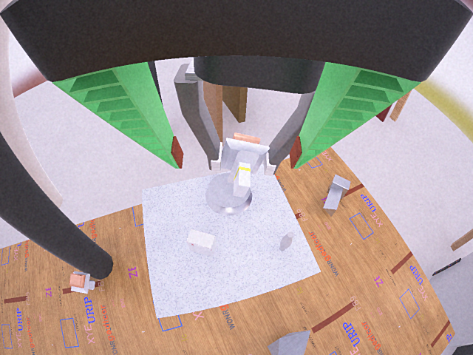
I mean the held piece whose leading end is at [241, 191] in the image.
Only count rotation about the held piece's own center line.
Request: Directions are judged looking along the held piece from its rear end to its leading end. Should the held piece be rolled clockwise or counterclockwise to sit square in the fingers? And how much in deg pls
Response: clockwise, 9.5 degrees
